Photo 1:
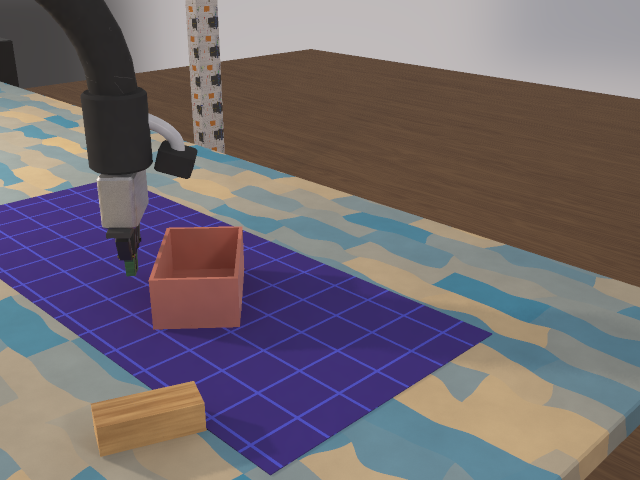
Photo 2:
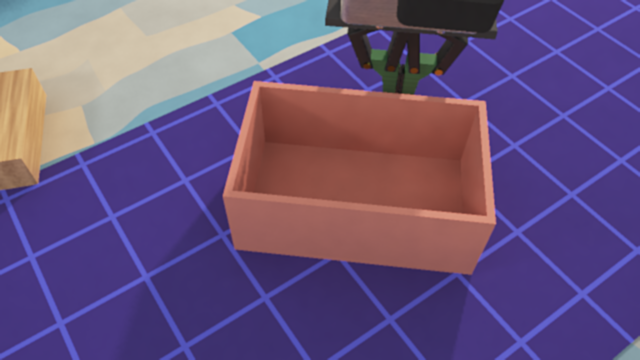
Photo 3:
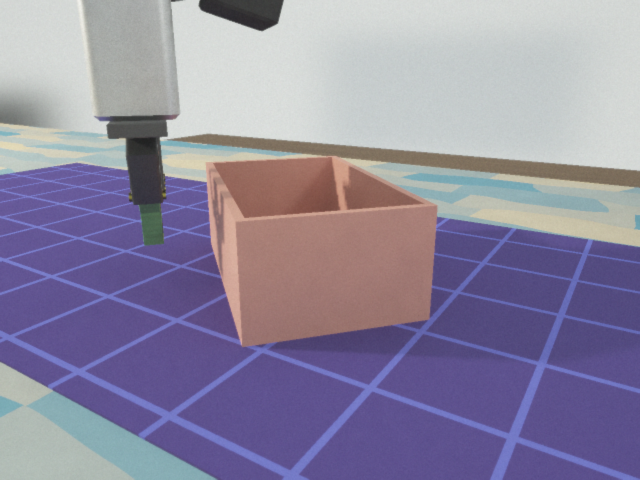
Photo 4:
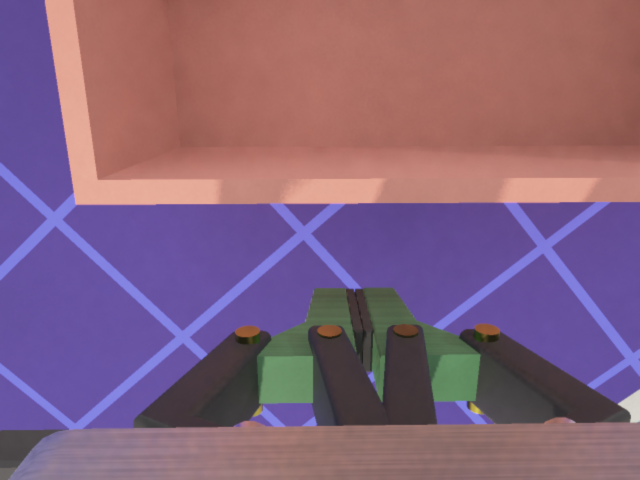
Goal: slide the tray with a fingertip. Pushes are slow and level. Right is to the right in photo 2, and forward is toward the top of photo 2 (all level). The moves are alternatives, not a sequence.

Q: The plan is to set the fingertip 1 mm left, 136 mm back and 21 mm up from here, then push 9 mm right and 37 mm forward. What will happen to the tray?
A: It slides, and turns counterclockwise by about 15° (seen from above).

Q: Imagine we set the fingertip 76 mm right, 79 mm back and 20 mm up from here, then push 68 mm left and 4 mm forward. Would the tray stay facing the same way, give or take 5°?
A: Yes.

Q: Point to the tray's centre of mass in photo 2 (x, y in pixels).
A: (359, 181)
